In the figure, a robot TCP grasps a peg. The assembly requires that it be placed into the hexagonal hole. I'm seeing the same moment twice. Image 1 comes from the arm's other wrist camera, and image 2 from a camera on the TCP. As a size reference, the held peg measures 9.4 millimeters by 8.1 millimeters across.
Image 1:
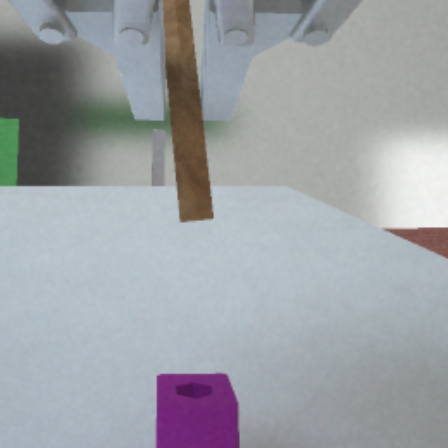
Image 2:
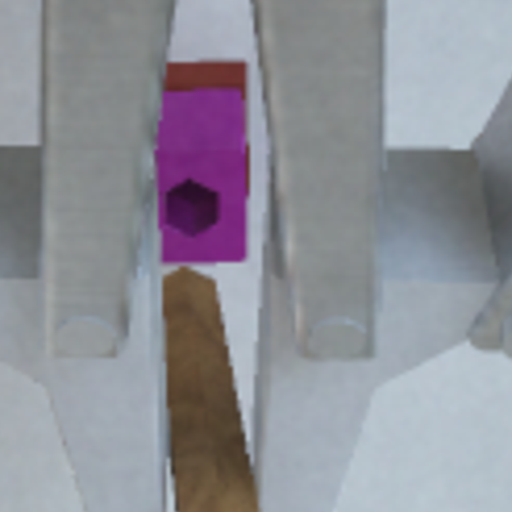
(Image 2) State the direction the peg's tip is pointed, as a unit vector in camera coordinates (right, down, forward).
[-0.10, -0.66, 0.74]
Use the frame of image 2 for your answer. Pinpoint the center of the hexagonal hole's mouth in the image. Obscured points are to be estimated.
(191,209)
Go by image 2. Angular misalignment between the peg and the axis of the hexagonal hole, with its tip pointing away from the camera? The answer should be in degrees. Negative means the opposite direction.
-4
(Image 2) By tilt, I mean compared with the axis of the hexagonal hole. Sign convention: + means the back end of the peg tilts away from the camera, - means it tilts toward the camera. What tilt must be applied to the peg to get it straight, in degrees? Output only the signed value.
-4
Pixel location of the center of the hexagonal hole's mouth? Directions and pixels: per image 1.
(194,388)
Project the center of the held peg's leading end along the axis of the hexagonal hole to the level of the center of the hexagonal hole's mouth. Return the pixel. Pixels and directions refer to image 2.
(188,174)
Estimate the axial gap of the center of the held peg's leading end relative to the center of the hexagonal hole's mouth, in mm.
38.6
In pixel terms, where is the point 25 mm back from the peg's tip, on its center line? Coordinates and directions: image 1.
(186,120)
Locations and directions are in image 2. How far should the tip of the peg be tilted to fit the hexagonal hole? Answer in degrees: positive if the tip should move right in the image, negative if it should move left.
+6°
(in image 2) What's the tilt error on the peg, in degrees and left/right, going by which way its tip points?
6° left
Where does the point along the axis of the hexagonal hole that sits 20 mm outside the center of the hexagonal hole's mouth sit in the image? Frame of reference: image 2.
(189,269)
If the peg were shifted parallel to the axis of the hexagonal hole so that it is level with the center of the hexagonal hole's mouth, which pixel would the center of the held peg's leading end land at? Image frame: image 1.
(197,399)
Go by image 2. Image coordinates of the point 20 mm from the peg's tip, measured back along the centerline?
(198,390)
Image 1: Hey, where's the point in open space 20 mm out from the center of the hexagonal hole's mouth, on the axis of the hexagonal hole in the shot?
(194,297)
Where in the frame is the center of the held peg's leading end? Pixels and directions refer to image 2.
(184,296)
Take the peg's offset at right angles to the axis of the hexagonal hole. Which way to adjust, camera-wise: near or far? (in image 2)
Far.
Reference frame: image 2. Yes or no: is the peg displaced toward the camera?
Yes
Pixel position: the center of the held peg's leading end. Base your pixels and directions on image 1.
(196,220)
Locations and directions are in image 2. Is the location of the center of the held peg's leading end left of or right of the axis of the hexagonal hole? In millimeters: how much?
0.6 mm left
